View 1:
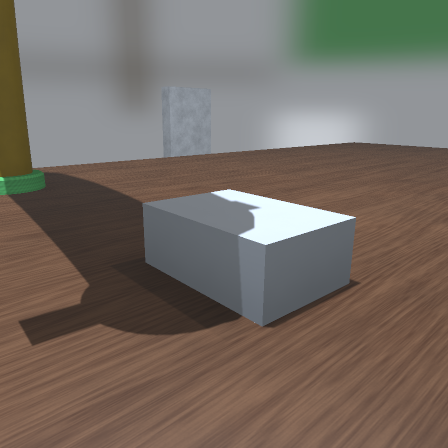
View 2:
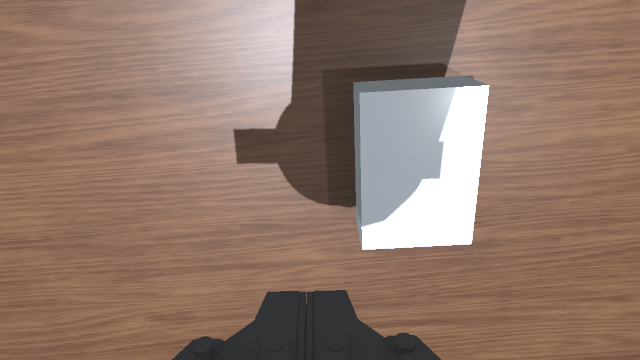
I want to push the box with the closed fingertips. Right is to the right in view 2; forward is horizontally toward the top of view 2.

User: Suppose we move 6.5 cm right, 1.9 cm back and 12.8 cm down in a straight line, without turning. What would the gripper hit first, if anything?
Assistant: Nothing
